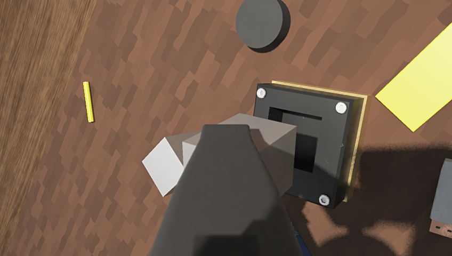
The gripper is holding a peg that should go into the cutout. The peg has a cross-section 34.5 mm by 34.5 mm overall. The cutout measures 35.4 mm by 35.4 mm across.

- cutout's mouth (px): [290, 139]
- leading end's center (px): [265, 148]
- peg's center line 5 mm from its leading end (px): [260, 152]
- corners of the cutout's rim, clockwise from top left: [269, 106], [322, 117], [312, 173], [262, 158]
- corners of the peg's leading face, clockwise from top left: [239, 113], [296, 126], [292, 185], [238, 168]
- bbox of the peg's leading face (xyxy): [238, 113, 296, 185]
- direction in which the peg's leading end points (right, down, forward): [0.57, -0.30, 0.76]
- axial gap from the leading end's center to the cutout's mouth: 37 mm

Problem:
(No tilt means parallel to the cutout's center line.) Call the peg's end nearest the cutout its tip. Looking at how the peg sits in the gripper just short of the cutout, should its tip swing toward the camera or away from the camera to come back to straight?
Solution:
Its tip should swing 6° away from the camera.

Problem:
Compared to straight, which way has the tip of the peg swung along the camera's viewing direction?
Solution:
Toward the camera

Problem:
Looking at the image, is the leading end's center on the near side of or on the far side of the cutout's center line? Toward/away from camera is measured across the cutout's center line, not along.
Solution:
near side
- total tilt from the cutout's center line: 12 degrees
